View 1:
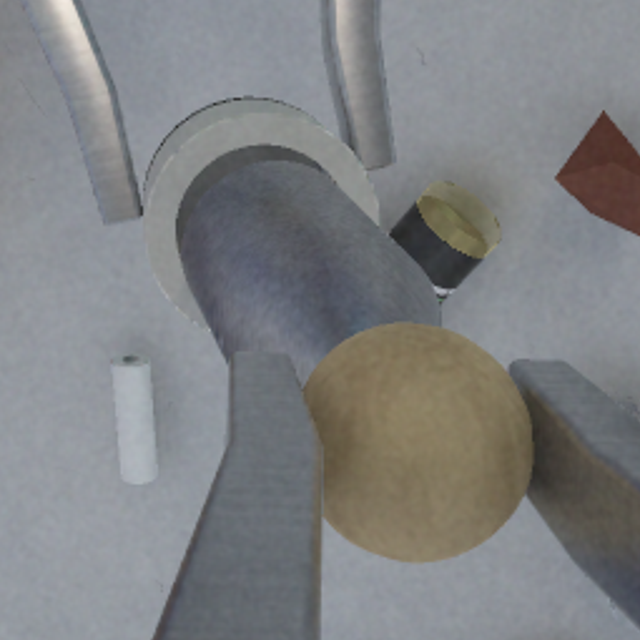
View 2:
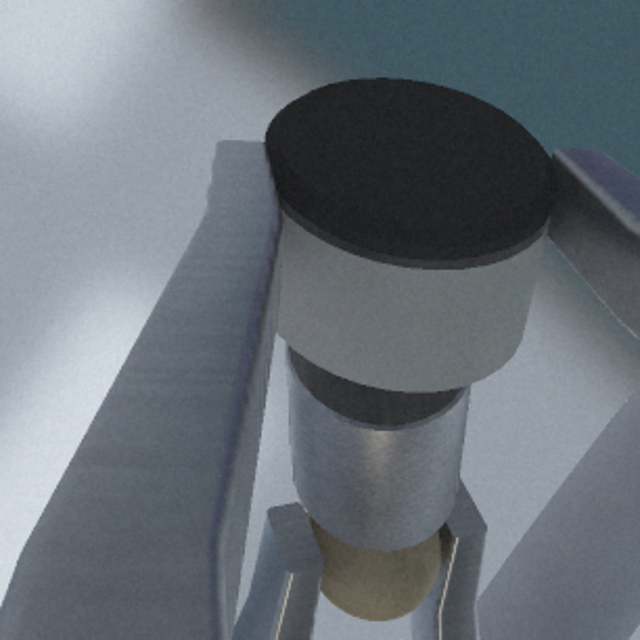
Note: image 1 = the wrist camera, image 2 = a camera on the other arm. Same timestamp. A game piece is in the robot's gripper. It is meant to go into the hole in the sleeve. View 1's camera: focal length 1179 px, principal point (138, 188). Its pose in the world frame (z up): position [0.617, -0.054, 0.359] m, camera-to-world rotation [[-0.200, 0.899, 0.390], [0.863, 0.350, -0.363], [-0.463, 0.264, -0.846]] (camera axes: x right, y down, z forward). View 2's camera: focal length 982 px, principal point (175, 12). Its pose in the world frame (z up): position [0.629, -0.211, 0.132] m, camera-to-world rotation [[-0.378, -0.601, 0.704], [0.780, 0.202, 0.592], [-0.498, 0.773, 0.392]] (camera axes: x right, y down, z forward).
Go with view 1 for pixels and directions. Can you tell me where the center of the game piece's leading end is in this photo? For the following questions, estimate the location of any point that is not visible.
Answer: (269, 246)
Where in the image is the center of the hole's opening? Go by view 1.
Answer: (262, 230)
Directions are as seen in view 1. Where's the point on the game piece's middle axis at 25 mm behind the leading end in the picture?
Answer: (320, 316)
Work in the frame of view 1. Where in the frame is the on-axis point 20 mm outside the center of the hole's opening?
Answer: (278, 262)
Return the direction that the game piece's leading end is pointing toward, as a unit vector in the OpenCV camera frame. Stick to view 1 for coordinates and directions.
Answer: [-0.15, -0.31, 0.94]
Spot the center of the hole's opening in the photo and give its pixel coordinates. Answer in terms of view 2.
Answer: (386, 290)
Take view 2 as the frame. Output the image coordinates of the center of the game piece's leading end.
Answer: (377, 343)
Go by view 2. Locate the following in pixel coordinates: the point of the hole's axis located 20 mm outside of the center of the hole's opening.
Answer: (370, 396)
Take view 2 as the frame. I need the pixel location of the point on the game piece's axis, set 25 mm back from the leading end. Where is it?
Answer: (374, 443)
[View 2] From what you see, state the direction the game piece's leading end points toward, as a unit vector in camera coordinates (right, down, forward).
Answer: [-0.10, -0.81, -0.57]
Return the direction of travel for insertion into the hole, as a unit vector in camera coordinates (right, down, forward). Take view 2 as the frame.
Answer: [0.02, -0.90, -0.44]
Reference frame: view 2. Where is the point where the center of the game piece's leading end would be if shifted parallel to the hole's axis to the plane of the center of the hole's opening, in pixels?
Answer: (385, 289)
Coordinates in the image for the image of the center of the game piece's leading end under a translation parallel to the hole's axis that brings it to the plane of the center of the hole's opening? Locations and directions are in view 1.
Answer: (261, 231)
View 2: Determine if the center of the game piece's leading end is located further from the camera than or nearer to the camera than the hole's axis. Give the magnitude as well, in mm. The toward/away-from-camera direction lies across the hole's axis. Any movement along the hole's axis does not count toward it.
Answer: 0.1 mm further
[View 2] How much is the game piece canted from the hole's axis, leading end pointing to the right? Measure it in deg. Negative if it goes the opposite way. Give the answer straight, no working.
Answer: -4
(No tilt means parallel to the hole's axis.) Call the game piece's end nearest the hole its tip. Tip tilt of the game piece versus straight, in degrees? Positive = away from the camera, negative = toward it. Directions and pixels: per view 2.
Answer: -11°
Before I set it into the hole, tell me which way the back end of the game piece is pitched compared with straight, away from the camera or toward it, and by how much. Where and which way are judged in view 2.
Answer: Away from the camera by 11°
